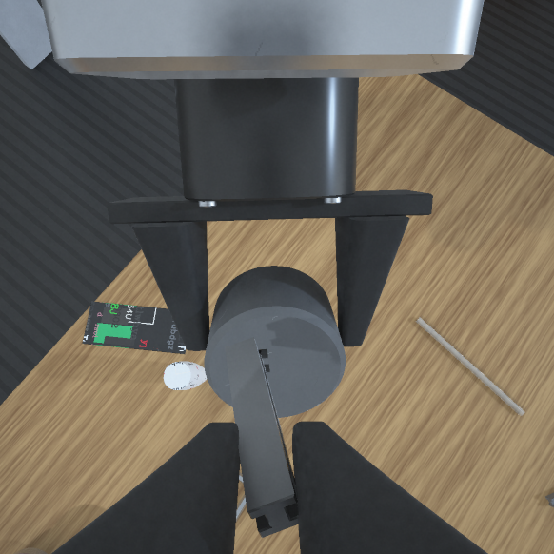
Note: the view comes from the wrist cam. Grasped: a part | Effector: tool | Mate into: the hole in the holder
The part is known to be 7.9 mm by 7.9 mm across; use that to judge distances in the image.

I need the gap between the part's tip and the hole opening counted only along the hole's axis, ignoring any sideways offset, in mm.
12 mm
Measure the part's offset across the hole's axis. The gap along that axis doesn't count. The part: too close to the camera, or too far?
Too close
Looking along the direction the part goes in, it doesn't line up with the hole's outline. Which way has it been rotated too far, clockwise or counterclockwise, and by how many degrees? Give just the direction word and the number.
counterclockwise 10
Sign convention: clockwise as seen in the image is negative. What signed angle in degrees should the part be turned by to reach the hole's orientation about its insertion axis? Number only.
-10
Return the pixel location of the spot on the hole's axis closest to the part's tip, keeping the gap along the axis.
[253, 392]
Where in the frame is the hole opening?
[253, 362]
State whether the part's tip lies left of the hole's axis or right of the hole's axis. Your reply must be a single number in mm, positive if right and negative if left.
-3
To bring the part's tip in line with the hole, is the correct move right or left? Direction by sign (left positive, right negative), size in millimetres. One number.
-3
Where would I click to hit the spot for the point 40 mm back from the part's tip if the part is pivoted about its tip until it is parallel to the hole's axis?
[234, 502]
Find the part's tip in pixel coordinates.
[243, 352]
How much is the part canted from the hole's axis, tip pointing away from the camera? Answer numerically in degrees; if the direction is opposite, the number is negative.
1
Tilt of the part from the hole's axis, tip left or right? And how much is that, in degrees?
left, 10 degrees
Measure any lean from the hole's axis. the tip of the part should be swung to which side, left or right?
right
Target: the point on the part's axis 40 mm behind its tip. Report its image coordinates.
[273, 496]
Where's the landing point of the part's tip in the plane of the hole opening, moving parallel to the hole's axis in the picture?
[245, 325]
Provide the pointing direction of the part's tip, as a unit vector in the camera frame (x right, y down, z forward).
[-0.19, -0.43, 0.88]
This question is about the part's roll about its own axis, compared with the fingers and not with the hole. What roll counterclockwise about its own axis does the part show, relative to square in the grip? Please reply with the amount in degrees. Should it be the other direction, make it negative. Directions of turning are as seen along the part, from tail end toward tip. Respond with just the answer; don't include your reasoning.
16
